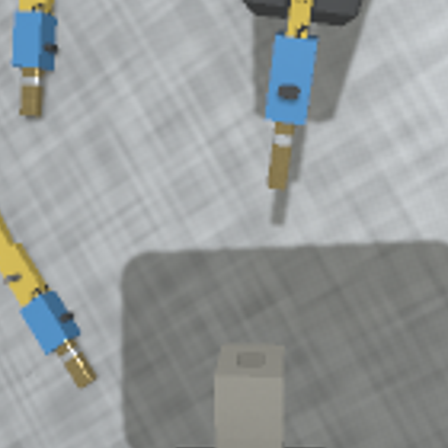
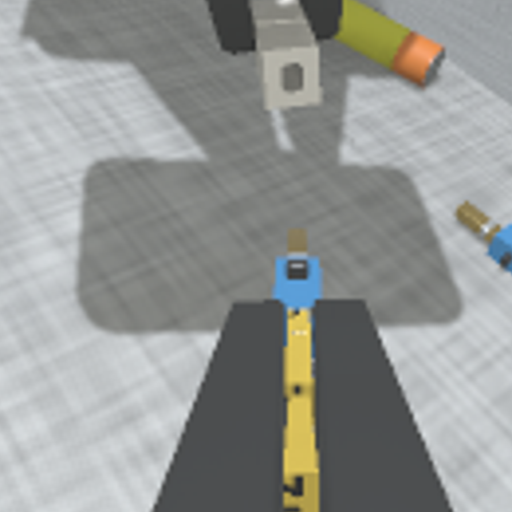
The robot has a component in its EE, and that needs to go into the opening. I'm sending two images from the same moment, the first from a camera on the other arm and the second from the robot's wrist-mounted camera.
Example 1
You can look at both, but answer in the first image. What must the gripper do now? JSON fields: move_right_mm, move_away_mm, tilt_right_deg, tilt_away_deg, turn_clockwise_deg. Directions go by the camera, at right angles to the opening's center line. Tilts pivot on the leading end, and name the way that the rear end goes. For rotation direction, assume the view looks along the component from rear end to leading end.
{"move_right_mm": -4.1, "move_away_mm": -18.2, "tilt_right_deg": -7, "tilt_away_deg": 7, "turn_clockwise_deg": -3}
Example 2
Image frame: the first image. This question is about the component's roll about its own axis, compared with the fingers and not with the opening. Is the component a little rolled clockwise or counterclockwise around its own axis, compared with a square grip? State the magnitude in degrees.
Can't tell exactly from this view: somewhere between 10 deg clockwise and 28 deg counterclockwise. A closer look or another angle would help.
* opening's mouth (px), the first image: [251, 359]
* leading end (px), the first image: [277, 184]
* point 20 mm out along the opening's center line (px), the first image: [251, 236]
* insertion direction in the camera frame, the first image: [0.00, 0.97, 0.25]
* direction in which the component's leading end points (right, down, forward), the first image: [-0.12, 0.92, 0.37]
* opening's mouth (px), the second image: [292, 77]
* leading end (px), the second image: [297, 242]
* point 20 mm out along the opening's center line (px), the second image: [308, 128]
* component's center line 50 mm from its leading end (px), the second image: [300, 472]
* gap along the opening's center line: 24.4 mm
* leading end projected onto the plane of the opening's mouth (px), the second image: [279, 166]
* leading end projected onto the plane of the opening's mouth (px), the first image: [275, 316]
